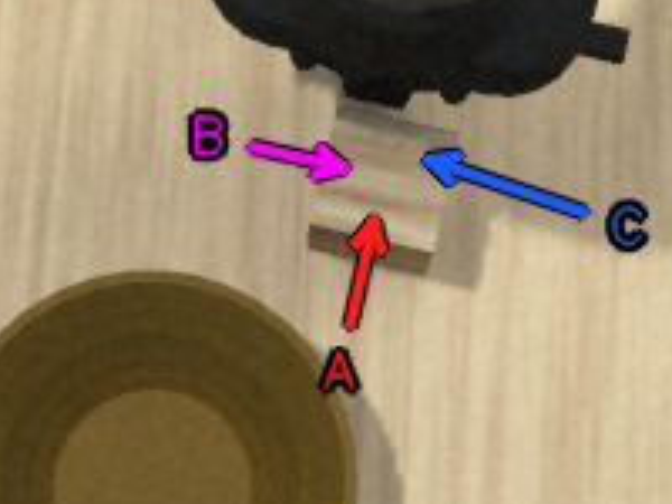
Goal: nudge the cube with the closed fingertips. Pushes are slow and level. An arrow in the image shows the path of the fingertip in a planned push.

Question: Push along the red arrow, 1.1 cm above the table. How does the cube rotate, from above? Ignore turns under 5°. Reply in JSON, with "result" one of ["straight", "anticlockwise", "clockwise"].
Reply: {"result": "straight"}
